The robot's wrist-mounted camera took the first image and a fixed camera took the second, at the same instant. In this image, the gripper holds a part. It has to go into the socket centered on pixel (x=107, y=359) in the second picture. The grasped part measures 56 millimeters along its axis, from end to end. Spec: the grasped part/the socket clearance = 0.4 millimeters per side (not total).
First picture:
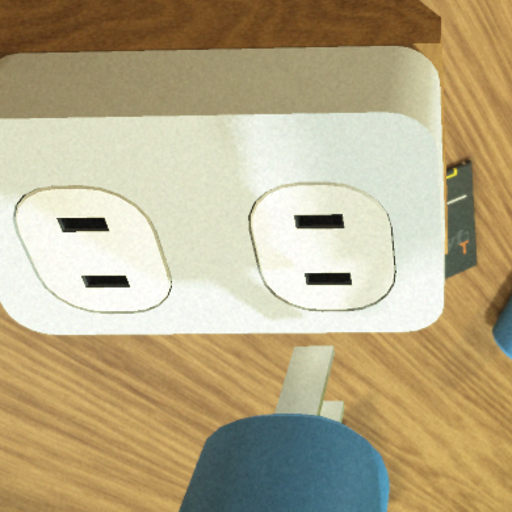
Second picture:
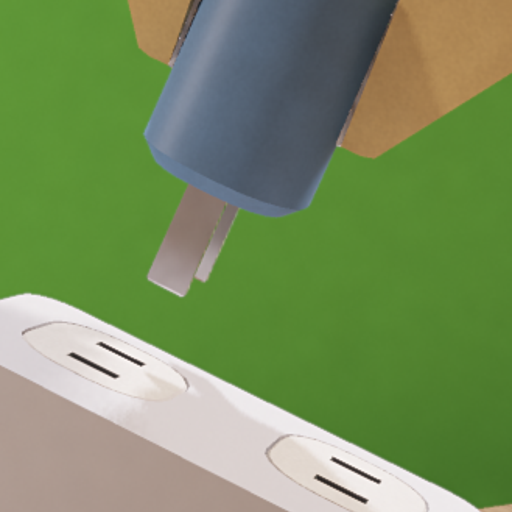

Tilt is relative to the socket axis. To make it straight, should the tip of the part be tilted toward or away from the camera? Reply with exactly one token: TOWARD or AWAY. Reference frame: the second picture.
TOWARD

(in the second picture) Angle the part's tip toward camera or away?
toward

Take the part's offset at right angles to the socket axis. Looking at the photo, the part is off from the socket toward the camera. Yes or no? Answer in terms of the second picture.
No

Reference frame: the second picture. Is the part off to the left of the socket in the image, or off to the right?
It's off to the right.

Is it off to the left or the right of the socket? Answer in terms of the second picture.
right
